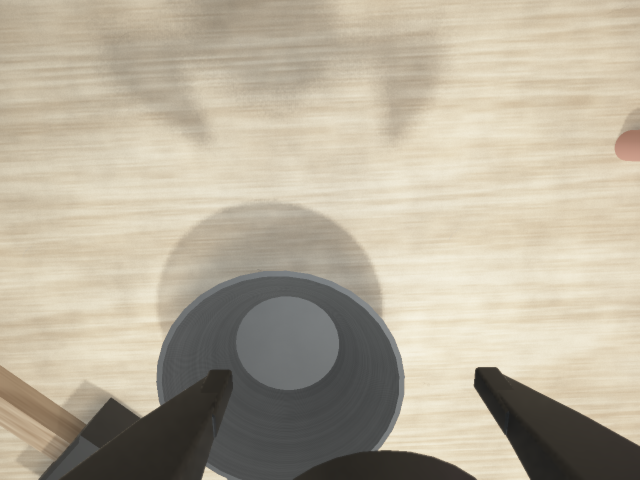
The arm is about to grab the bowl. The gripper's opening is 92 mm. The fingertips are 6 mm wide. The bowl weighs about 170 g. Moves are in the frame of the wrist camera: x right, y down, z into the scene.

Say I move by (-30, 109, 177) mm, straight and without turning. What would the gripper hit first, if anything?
The bowl
